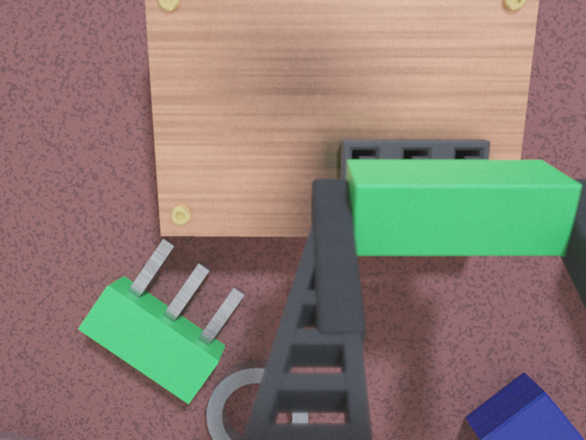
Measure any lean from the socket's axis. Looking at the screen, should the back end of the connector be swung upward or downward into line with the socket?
upward
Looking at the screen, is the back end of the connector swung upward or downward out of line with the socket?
downward
